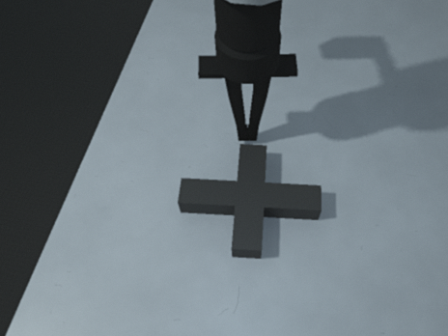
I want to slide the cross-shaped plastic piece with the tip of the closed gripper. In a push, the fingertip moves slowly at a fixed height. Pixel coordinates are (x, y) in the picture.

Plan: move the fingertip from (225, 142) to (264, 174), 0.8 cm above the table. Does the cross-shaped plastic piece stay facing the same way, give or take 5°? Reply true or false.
false
